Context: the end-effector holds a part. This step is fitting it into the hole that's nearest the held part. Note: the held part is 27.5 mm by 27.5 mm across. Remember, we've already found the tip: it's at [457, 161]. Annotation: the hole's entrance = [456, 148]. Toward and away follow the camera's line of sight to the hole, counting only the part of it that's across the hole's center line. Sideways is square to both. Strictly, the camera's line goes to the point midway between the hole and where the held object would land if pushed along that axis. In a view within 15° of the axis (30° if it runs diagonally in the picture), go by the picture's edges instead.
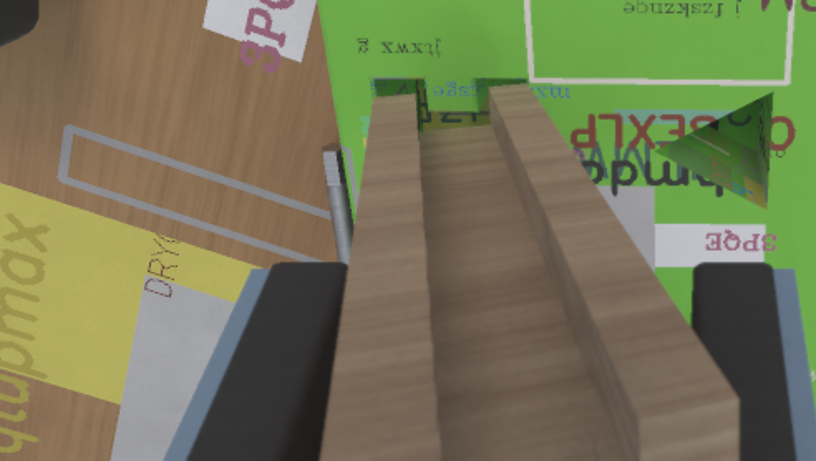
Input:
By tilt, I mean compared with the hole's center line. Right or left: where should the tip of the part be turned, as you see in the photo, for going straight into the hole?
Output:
right

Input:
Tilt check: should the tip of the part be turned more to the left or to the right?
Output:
right

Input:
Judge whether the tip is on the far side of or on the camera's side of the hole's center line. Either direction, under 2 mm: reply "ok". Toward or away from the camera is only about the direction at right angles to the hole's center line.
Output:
camera's side

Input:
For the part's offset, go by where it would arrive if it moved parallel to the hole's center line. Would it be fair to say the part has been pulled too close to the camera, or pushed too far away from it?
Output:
pulled

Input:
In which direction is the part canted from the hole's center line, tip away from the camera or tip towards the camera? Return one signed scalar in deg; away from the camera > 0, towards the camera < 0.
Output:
19
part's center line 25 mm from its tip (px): [467, 209]
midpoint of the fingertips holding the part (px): [530, 307]
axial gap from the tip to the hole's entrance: 13.9 mm
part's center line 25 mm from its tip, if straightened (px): [417, 239]
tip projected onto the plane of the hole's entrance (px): [475, 128]
